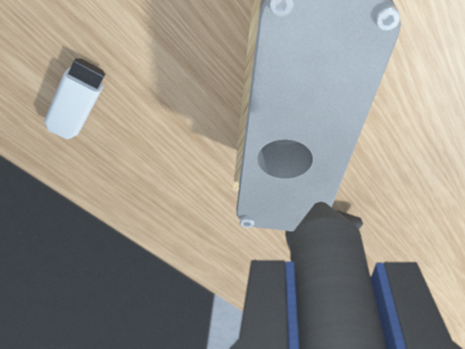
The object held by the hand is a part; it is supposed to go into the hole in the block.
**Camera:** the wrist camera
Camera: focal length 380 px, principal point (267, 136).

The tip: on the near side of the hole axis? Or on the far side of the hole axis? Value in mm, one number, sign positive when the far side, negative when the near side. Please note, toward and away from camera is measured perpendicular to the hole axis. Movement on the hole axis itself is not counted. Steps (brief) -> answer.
Tip at (320, 206), hole at (284, 160)
Gap along the axis ≈ 27.4 mm
Pushed straight in, it lands at (315, 145)
Its miss has a component of 13.3 px to the near side
Scale that way ≈ 1.93 px/mm
Offset = 13.3 / 1.93 = 6.9 mm
So: -6.9
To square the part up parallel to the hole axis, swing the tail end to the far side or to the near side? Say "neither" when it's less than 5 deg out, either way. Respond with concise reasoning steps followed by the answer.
If it were straight, the part would be seen about 53° from end-on
It's seen about 51° from end-on
Its tail end leans 53 - 51 = 2° to the near side, so its tip points to the far side
So: neither
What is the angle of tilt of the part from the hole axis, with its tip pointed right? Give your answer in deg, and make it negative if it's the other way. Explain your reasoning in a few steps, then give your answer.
Tip at (320, 206)
30 mm back along its center line: (333, 301)
If it were straight, that would be at (328, 303)
The difference has a component of 5.0 px right
At about 4.05 px/mm, that's 5.0 / 4.05 = 1.2 mm
Its tail end leans asin(1.2 / 30) = 2° that way, so its tip points left
So: -2
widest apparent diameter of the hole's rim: 55 px
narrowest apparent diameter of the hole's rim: 39 px
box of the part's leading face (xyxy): [313, 201, 327, 211]
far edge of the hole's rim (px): (286, 178)
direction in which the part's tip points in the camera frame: [0.00, -0.64, 0.77]
